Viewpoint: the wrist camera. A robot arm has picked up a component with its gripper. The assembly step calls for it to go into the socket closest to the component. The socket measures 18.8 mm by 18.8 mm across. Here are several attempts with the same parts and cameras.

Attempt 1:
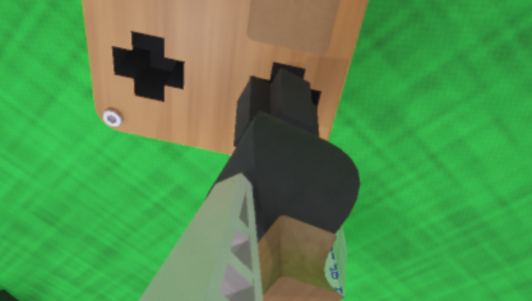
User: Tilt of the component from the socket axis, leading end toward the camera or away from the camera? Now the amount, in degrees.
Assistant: 0 degrees
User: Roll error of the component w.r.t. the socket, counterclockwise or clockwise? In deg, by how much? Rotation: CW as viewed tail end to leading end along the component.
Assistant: 20 degrees clockwise
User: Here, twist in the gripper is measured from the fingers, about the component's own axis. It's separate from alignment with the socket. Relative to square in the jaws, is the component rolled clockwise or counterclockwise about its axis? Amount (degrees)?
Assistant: 32 degrees counterclockwise
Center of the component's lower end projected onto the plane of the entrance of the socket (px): (280,89)

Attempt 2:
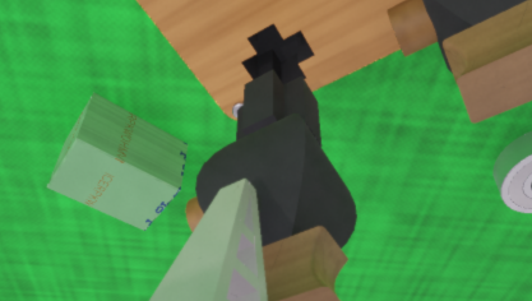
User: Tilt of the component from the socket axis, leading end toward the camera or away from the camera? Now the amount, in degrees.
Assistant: 0 degrees
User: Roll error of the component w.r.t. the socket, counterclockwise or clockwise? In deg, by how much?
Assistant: 0 degrees
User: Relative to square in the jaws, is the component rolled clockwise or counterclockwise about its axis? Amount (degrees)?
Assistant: 0 degrees
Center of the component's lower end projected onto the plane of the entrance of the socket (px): (277,59)

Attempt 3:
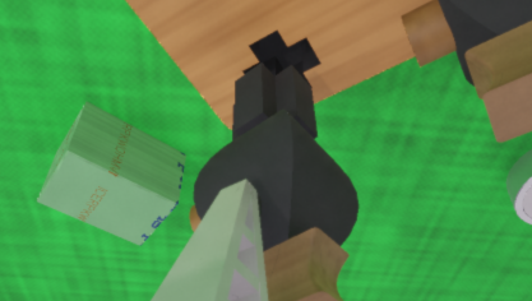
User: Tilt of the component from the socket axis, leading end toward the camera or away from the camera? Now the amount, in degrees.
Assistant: 4 degrees toward
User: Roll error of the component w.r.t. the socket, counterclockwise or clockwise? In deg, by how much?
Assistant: 8 degrees counterclockwise
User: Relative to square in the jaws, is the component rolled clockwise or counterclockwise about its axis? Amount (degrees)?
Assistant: 8 degrees counterclockwise
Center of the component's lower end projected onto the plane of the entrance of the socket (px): (271,72)

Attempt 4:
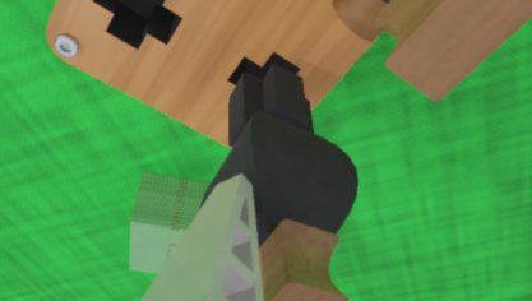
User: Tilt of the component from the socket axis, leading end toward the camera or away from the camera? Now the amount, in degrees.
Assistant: 2 degrees toward
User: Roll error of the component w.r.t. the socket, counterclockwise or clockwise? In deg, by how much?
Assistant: 7 degrees counterclockwise
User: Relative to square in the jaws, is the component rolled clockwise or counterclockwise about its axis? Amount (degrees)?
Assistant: 32 degrees counterclockwise
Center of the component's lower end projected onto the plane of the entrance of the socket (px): (269,81)

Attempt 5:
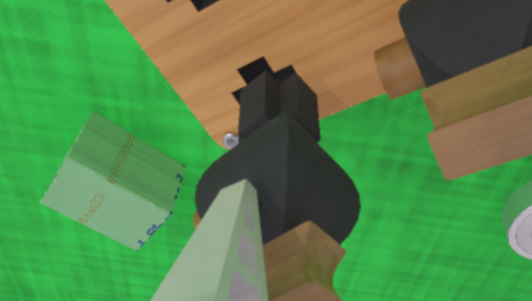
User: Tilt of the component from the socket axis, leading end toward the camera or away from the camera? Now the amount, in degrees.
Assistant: 0 degrees
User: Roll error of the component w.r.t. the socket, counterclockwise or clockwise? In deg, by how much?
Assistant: 11 degrees counterclockwise
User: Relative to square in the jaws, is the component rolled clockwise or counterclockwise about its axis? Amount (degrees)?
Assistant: 11 degrees counterclockwise
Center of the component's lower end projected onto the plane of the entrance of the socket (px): (281,81)

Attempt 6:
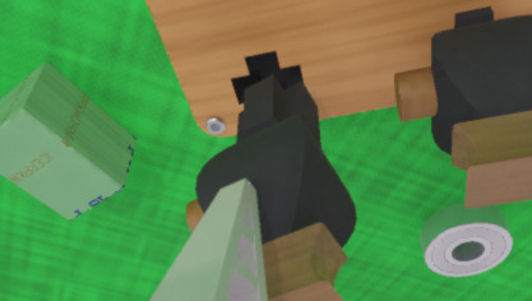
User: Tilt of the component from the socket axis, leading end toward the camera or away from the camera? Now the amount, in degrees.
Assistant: 2 degrees away
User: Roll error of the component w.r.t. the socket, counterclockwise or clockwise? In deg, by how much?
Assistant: 17 degrees counterclockwise
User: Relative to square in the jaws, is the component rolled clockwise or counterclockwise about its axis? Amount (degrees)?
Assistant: 0 degrees
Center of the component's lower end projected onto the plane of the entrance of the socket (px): (277,83)

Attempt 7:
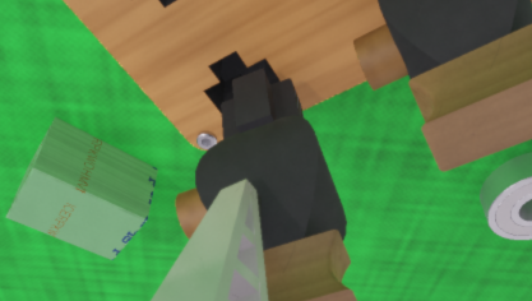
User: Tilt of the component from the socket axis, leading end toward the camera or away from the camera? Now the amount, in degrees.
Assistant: 0 degrees
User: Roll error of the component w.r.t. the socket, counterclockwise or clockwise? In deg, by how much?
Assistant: 10 degrees clockwise
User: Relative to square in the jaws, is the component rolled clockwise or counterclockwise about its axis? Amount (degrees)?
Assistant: 10 degrees clockwise
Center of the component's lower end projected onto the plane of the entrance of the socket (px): (261,88)

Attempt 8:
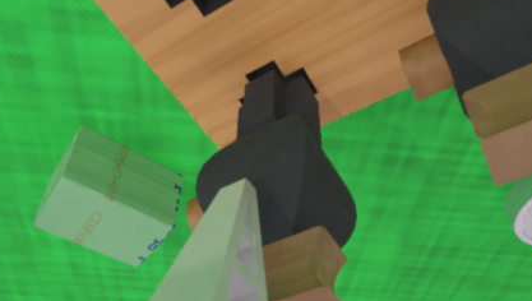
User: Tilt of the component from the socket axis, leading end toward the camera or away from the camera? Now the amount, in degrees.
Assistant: 0 degrees
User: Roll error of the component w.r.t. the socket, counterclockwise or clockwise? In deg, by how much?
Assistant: 0 degrees
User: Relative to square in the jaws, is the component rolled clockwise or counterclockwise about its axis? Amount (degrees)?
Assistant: 0 degrees
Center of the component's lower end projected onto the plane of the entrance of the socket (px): (278,96)
